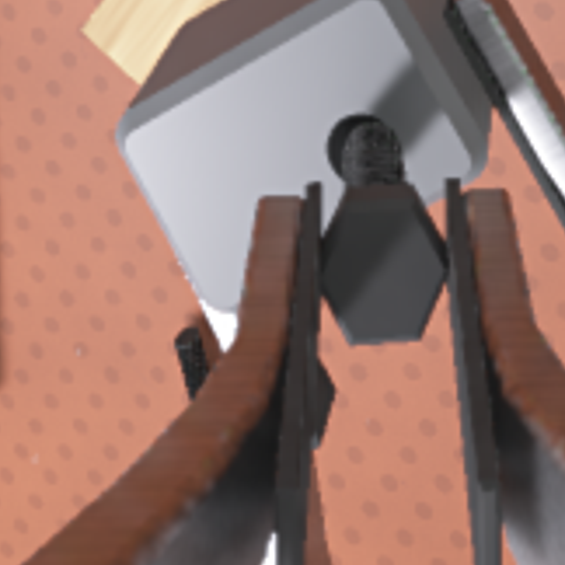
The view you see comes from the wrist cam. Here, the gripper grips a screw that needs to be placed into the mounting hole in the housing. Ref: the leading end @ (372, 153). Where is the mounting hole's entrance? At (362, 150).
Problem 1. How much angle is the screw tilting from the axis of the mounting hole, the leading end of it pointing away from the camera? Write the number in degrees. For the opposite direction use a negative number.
18

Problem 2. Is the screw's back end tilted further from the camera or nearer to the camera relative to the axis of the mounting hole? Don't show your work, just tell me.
Nearer

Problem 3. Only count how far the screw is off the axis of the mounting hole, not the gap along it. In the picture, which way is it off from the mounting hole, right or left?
right

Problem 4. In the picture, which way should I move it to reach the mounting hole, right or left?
left

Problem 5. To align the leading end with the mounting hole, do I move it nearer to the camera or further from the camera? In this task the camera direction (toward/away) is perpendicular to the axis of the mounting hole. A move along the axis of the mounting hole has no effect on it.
Further

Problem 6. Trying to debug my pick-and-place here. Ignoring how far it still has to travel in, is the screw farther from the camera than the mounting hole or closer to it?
Closer
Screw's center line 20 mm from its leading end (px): (378, 225)
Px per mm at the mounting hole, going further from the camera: 10.0
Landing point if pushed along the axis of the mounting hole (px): (374, 148)
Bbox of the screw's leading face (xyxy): [343, 120, 401, 187]

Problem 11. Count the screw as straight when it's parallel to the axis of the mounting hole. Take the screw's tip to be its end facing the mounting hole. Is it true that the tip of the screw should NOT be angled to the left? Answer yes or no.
yes

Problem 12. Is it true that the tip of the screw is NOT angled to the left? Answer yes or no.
no
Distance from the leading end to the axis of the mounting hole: 1.3 mm
